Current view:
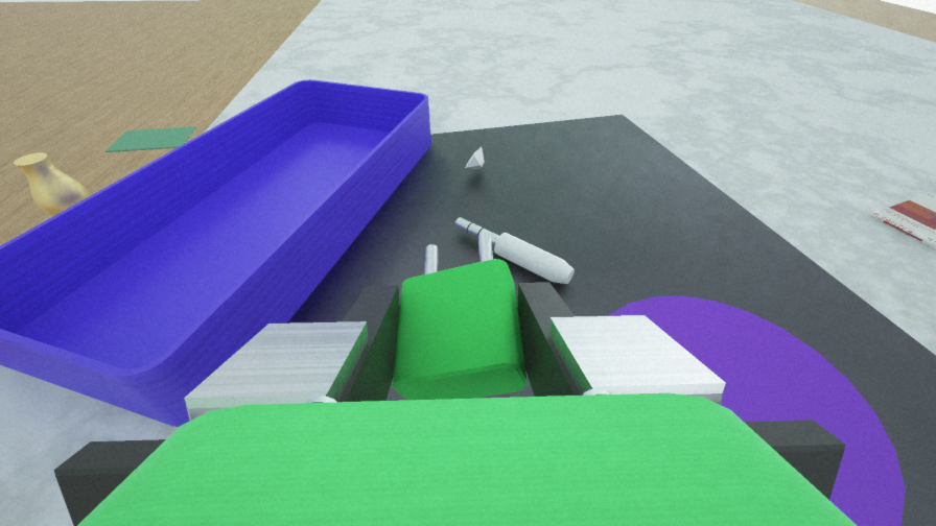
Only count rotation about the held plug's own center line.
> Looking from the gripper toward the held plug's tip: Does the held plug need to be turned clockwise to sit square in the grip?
yes

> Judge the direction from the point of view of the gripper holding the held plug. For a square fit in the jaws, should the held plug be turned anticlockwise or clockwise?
clockwise

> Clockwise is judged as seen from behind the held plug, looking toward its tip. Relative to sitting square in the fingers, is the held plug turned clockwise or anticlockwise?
anticlockwise
